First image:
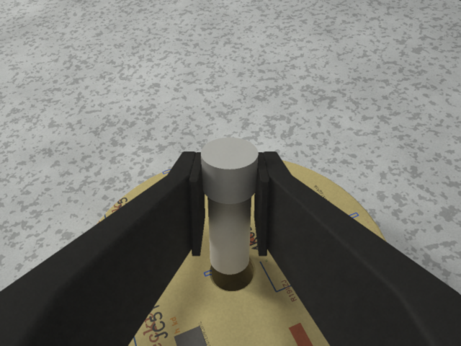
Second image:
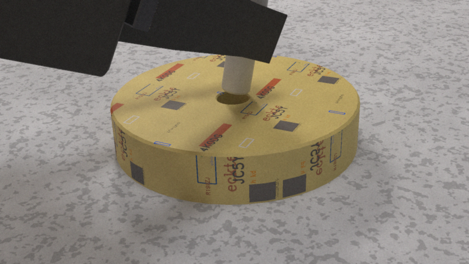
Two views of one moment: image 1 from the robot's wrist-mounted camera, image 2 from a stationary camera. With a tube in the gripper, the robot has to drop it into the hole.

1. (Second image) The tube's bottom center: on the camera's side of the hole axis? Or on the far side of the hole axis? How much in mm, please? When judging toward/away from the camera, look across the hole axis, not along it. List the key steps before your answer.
The second image: bottom at [235, 89], hole at [232, 97]
The first image: bottom at [229, 260], hole at [232, 270]
Let g be the gap along the axis, d the offset away from the second image's camera, and s the offset to the right in the second image
s ≈ 1.3 mm
In the second image it looks 3.4 mm out along the axis: 0.92 g + 0.4 d = 3.4
In the first image it looks -0.5 mm across the axis (right is positive): -0.66 d + 0.75 s = -0.5
Solving: g = 2.7 mm, d = 2.2 mm
Answer: far side, 2.2 mm
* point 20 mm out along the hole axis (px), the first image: [227, 237]
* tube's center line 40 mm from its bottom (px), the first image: [229, 167]
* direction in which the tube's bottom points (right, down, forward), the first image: [0.00, 0.80, 0.59]
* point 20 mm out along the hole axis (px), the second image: [231, 56]
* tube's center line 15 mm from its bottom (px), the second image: [240, 59]
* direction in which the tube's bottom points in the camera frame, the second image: [-0.15, 0.90, 0.40]
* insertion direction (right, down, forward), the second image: [0.03, 0.89, 0.45]
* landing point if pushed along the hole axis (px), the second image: [235, 95]
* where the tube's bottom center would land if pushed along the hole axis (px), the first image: [230, 265]
